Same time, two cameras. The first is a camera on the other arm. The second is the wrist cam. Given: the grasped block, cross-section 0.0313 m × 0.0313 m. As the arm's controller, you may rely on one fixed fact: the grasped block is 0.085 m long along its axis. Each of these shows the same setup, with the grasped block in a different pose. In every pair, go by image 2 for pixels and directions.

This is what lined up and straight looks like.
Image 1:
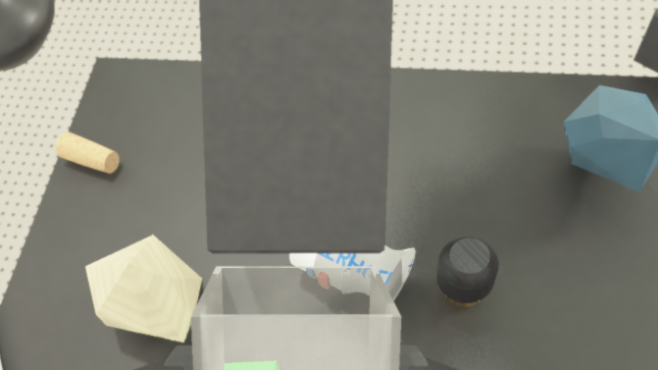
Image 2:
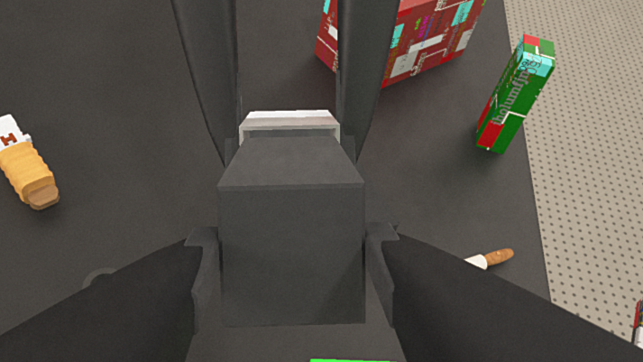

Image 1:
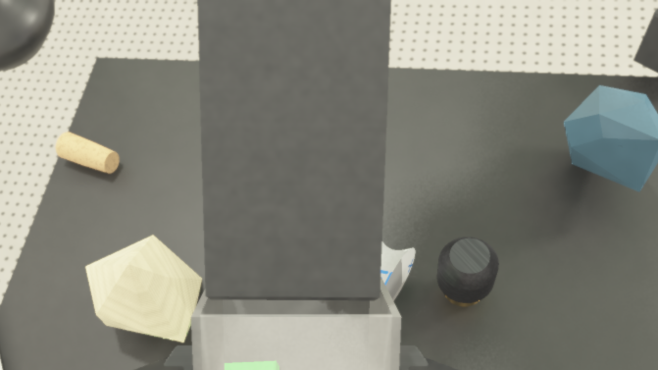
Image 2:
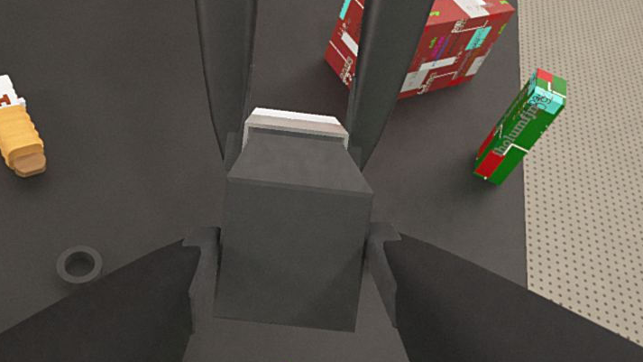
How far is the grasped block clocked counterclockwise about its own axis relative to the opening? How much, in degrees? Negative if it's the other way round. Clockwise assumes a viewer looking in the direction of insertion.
0
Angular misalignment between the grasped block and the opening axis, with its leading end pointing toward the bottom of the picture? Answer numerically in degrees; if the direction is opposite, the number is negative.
0
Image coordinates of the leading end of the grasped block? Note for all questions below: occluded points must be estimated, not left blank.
(292, 180)
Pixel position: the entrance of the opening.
(291, 179)

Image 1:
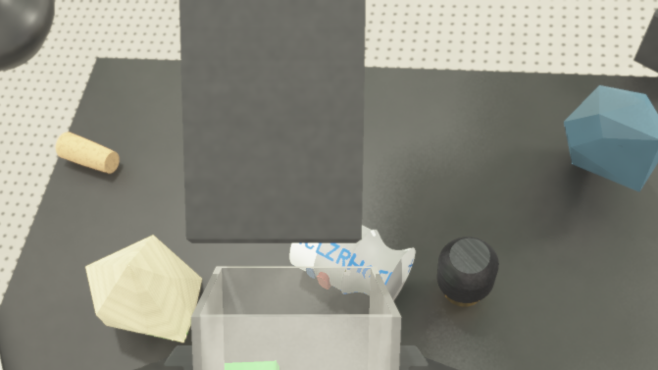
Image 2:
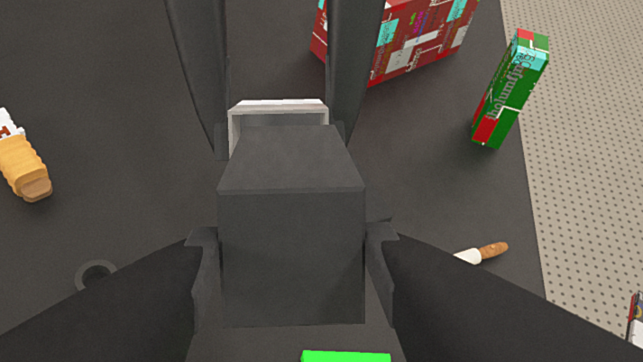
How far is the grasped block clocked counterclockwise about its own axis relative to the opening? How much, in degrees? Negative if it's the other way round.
0
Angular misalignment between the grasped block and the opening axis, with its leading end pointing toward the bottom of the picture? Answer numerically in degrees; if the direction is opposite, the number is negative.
-4
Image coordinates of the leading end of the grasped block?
(290, 169)
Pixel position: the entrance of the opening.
(279, 159)

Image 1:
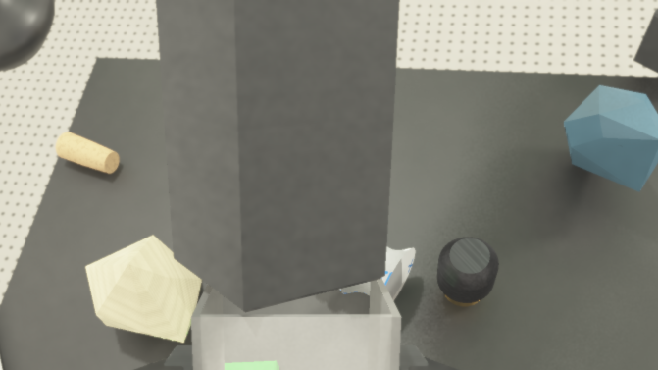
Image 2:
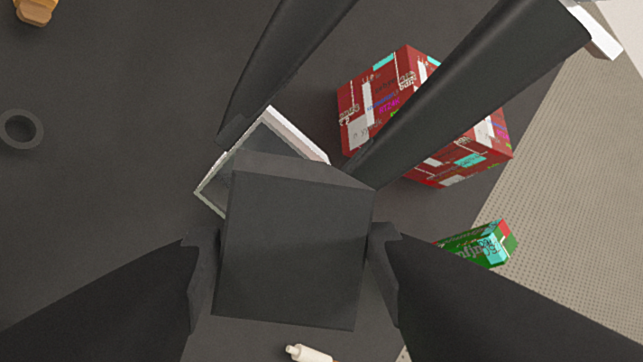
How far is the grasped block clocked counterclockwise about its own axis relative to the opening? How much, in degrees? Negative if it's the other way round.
32
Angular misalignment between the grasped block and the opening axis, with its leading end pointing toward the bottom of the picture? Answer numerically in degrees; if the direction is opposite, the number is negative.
5
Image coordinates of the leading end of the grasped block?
(274, 198)
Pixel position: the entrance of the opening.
(266, 188)

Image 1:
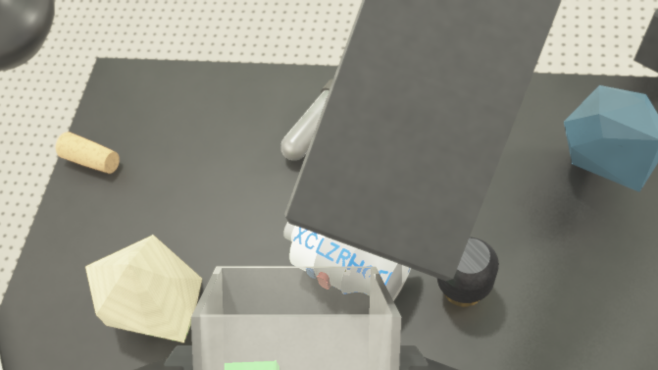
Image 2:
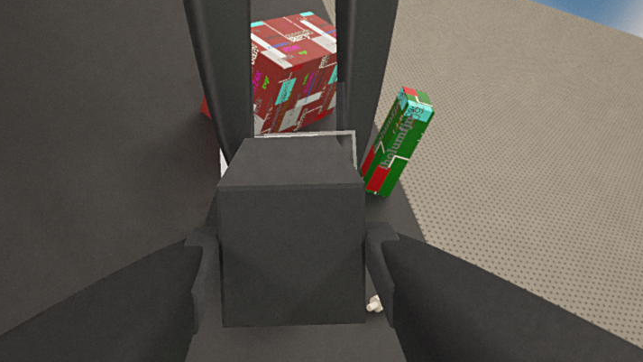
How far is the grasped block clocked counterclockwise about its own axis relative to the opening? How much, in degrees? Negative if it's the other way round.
0
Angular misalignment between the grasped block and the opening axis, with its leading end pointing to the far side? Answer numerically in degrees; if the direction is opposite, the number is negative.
19
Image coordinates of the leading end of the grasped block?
(290, 180)
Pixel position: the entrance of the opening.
(313, 181)

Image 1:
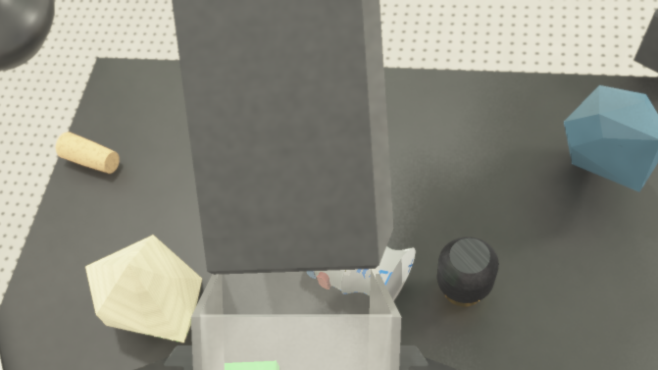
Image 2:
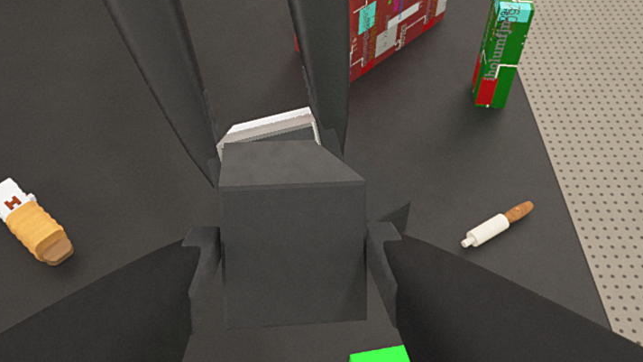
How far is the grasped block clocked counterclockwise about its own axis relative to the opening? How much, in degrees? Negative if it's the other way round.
-13
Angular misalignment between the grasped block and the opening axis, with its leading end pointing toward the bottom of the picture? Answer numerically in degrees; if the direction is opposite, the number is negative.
1
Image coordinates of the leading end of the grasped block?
(270, 185)
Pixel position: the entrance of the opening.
(278, 182)
